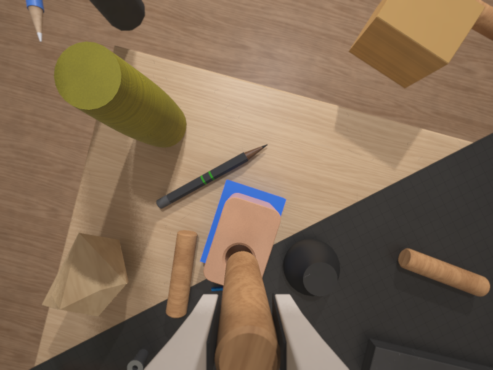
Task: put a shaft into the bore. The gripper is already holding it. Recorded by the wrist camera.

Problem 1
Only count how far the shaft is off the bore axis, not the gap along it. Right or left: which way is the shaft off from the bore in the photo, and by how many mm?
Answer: Right, 2.6 mm

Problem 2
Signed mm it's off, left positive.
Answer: -2.6 mm

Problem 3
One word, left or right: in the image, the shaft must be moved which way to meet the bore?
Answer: left

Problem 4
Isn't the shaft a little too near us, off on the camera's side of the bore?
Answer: Yes

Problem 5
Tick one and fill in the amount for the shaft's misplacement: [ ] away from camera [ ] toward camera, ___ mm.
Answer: Toward camera, 5.7 mm

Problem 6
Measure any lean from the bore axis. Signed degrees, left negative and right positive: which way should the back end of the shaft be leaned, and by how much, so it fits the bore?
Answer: -2.2°

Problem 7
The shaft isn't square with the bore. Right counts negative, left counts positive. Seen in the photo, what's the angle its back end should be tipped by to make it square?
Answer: 2.2°
